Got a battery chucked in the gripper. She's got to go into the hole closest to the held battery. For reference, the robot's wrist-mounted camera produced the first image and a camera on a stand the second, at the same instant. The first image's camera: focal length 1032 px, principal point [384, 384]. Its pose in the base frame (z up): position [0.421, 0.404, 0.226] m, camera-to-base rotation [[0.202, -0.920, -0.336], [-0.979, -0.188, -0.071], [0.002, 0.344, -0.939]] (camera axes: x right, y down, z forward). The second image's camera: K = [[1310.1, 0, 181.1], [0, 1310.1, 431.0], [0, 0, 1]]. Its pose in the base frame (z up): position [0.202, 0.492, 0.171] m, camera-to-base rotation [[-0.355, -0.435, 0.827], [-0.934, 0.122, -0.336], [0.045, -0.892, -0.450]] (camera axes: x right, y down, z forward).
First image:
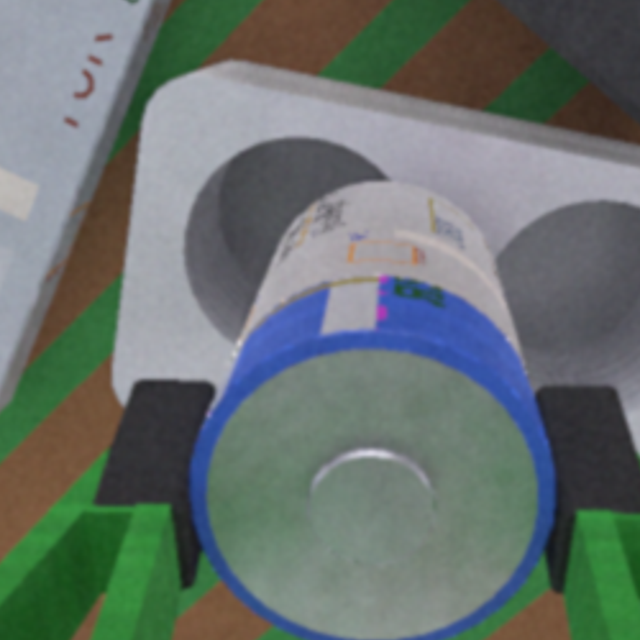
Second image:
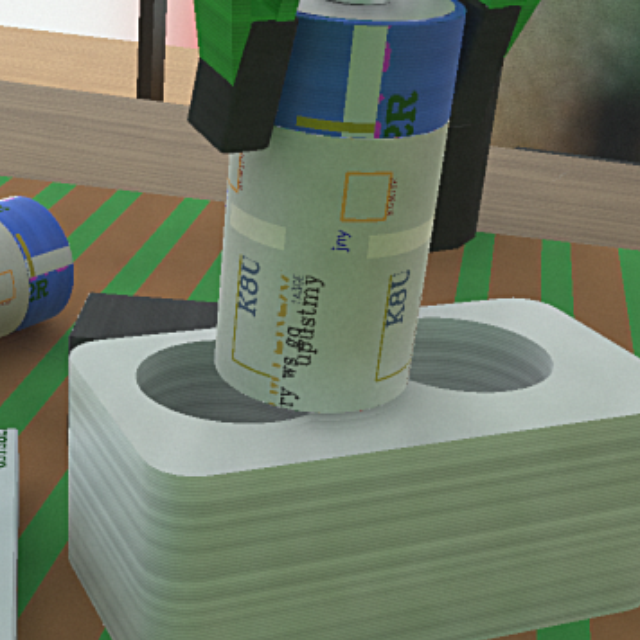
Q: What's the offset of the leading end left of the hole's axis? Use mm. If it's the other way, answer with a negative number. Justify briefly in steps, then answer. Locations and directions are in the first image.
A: Leading end at [383, 294], hole at [300, 256]
Gap along the axis ≈ 1.7 mm
Pushed straight in, it lands at [383, 291]
Its miss has a component of 82.3 px right
Scale that way ≈ 6.91 px/mm
Offset = 82.3 / 6.91 = 11.9 mm
=> -11.9

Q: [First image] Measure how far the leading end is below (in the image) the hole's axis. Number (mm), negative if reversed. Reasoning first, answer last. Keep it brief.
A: Leading end at [383, 294], hole at [300, 256]
Gap along the axis ≈ 1.7 mm
Pushed straight in, it lands at [383, 291]
Its miss has a component of 35.2 px down in the image
Scale that way ≈ 6.74 px/mm
Offset = 35.2 / 6.74 = 5.2 mm
=> 5.2

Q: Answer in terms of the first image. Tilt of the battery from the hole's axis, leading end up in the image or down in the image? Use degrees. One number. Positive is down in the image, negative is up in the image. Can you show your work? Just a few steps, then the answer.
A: Leading end at [383, 294]
50 mm back along its center line: [375, 449]
If it were straight, that would be at [384, 427]
The difference has a component of 21.5 px down in the image
At about 9.3 px/mm, that's 21.5 / 9.3 = 2.3 mm
Its back end leans asin(2.3 / 50) = 3° that way, so its leading end points up in the image
=> -3
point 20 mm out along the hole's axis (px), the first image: [289, 292]
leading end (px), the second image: [311, 367]
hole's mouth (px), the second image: [235, 379]
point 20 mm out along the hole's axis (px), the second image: [243, 266]
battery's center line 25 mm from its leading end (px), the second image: [326, 228]
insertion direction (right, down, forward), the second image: [-0.05, 0.89, 0.45]
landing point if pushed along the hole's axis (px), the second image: [310, 377]
